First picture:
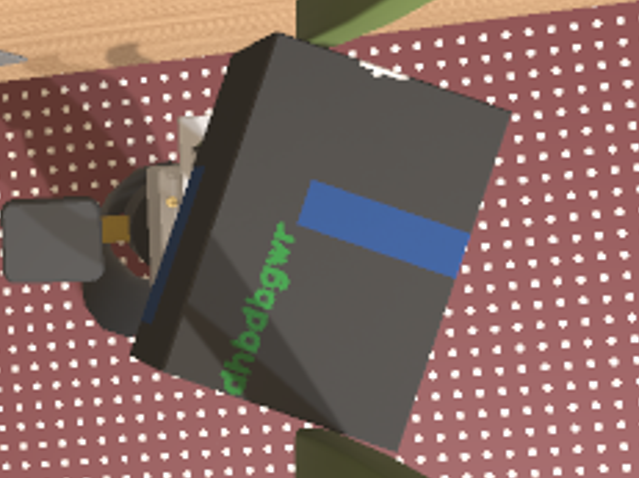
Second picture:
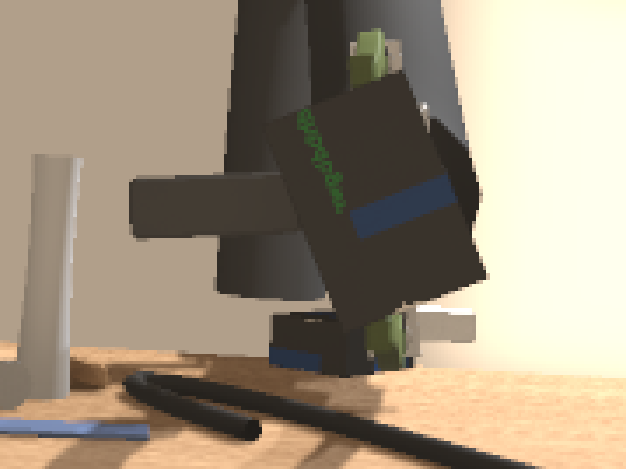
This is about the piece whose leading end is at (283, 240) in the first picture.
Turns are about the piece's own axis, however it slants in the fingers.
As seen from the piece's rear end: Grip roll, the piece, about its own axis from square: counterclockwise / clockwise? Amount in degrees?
clockwise, 18 degrees
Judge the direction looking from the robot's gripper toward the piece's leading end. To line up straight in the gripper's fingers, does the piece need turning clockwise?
no
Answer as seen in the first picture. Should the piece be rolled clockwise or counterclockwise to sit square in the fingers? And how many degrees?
counterclockwise, 18 degrees
